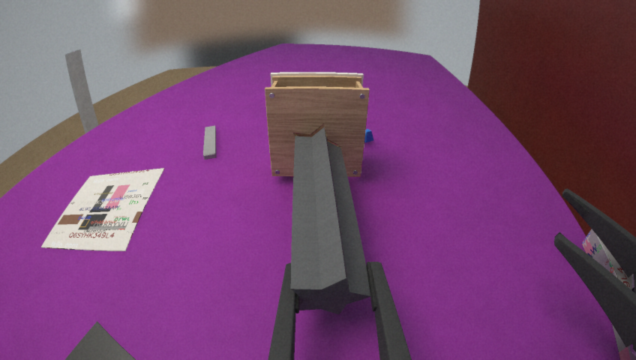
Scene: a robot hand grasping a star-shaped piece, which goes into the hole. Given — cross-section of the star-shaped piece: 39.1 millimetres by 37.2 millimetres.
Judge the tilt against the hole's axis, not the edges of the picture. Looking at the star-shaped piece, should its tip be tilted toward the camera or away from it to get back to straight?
away
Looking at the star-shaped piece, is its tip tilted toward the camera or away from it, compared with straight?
toward
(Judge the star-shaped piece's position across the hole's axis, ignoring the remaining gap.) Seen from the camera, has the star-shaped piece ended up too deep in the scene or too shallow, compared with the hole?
Too shallow
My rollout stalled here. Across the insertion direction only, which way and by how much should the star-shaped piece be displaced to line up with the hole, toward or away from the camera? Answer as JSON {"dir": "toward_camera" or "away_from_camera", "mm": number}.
{"dir": "away_from_camera", "mm": 2.4}
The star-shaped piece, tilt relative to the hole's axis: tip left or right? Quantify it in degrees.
left, 3°
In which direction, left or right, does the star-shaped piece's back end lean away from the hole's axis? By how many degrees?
right, 3°
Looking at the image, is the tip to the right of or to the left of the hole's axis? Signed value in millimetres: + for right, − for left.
0.7
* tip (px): (316, 148)
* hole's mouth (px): (315, 146)
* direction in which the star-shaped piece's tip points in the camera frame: [-0.04, -0.60, 0.80]
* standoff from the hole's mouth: 7.3 mm
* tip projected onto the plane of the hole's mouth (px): (316, 144)
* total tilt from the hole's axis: 4°
